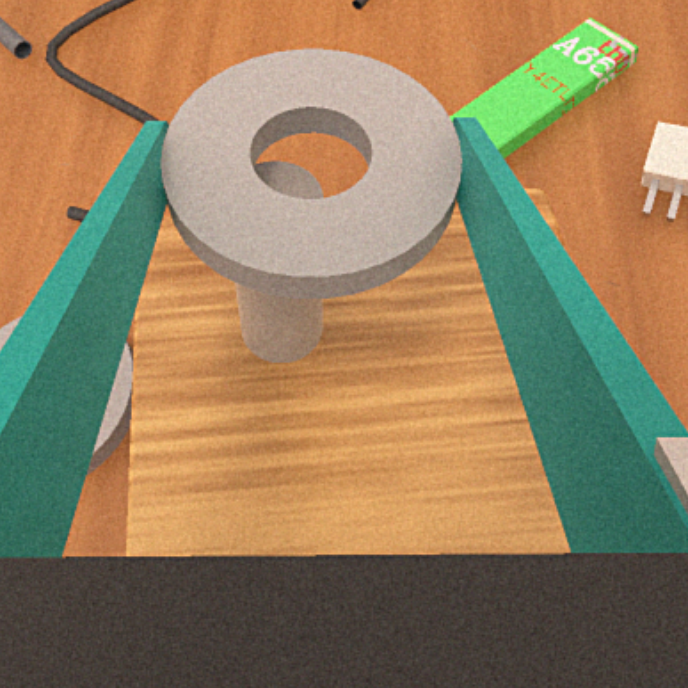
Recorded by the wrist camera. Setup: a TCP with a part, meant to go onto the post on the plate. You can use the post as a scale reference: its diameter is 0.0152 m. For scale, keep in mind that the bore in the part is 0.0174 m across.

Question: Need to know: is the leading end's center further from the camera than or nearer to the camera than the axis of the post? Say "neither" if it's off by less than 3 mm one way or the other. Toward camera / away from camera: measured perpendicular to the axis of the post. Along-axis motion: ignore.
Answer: neither

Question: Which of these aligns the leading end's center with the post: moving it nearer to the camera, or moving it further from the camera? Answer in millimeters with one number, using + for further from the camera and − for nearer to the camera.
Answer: 0.5
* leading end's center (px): (311, 176)
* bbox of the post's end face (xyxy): [224, 161, 323, 239]
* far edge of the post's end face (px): (272, 161)
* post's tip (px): (273, 198)
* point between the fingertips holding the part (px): (310, 144)
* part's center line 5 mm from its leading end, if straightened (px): (310, 154)
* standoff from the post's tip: 5.7 mm
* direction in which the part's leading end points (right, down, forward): [0.02, 0.62, 0.78]
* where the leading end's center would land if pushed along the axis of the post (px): (311, 200)

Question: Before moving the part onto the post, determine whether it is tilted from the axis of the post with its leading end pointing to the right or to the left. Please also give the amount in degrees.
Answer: 0°
